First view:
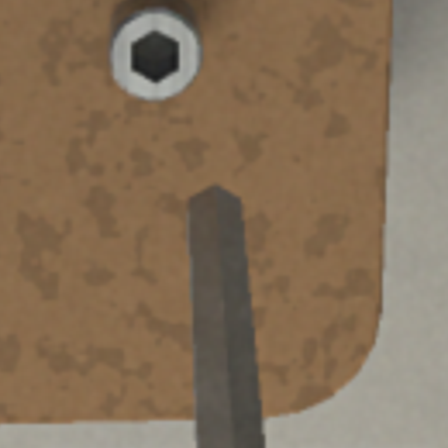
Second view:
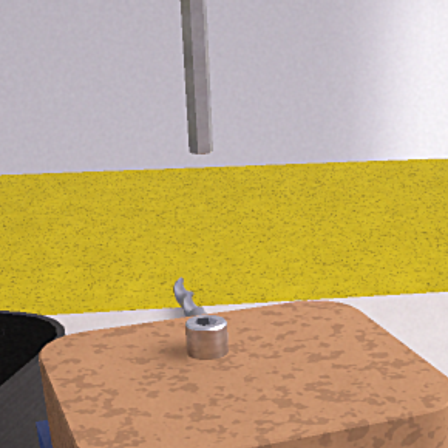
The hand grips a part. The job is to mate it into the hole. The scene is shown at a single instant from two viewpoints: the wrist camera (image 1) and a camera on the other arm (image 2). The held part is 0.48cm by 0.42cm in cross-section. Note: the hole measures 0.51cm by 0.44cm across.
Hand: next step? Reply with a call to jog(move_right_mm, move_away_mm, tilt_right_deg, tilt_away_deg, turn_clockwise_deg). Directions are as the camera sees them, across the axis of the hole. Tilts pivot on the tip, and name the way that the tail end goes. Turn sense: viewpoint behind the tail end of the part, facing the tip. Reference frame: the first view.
jog(-3.9, -2.5, 1, 0, -1)
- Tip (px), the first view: (214, 211)
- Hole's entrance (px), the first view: (155, 56)
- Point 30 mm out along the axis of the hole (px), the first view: (161, 172)
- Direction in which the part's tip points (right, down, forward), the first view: [0.01, -0.50, 0.87]
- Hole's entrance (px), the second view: (205, 321)
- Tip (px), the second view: (201, 152)
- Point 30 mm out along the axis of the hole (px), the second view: (197, 173)
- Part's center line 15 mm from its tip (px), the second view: (196, 69)
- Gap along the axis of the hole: 33.0 mm
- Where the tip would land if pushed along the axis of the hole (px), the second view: (210, 313)
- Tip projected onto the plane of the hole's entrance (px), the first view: (200, 79)

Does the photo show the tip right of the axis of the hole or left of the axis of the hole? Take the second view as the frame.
Right

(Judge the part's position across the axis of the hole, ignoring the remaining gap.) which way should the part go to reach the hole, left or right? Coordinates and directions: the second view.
left
